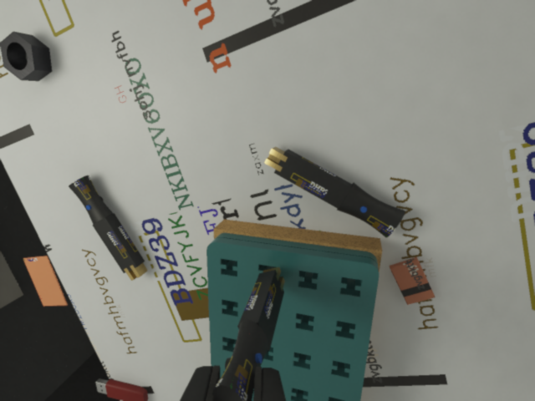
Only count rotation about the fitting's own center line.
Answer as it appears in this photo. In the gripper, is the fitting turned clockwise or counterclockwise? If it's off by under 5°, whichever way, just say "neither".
Counterclockwise
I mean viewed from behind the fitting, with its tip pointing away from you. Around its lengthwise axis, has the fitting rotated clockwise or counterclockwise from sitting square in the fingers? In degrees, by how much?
Counterclockwise, 22°
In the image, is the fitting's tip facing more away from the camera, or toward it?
Away
